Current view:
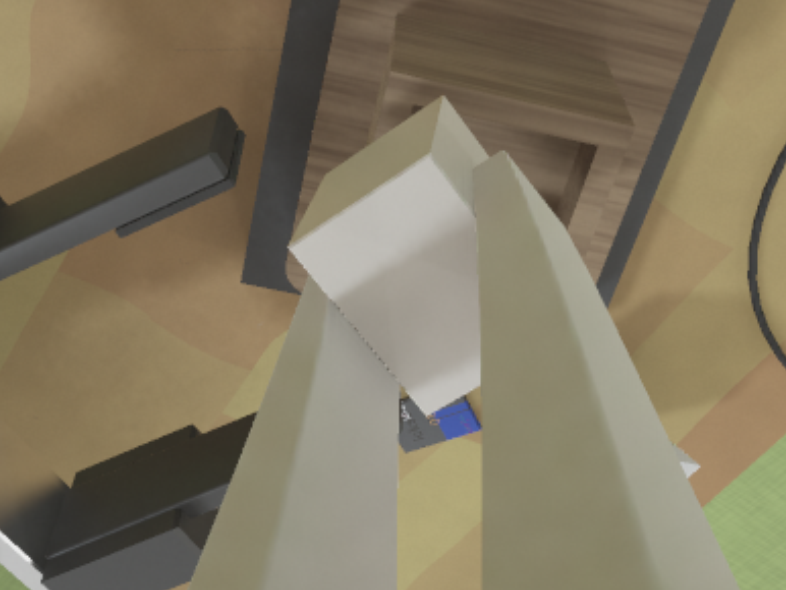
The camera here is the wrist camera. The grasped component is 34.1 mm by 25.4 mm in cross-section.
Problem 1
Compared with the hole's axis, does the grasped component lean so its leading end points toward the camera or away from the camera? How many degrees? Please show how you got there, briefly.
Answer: Leading end at [441, 210]
30 mm back along its center line: [428, 291]
If it were straight, that would be at [442, 316]
The difference has a component of 24.9 px toward the camera
At about 5.57 px/mm, that's 24.9 / 5.57 = 4.5 mm
Its rear end leans asin(4.5 / 30) = 9° that way, so its leading end points away from the camera
=> away, 9°

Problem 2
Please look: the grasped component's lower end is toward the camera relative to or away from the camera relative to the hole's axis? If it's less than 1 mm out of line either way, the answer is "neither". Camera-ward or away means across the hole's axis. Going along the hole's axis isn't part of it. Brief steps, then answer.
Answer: Leading end at [441, 210], hole at [487, 186]
Gap along the axis ≈ 12.8 mm
Pushed straight in, it lands at [441, 175]
Its miss has a component of 13.4 px toward the camera
Scale that way ≈ 4.62 px/mm
Offset = 13.4 / 4.62 = 2.9 mm
=> toward

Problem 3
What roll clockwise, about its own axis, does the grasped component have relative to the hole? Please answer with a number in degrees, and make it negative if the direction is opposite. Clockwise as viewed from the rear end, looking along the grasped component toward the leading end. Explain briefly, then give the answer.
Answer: Across its leading end, its midline runs from [383, 247] to [501, 172]
Matched to the hole, that would run from [424, 273] to [459, 144]
So it's rolled about 40° clockwise
=> 40

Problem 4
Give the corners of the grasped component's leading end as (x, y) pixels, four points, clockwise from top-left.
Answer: [325, 173], [443, 94], [556, 247], [439, 317]

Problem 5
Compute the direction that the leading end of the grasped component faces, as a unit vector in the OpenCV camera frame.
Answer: [0.07, -0.33, 0.94]

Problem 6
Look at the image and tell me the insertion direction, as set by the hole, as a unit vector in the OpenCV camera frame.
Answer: [0.00, -0.46, 0.89]
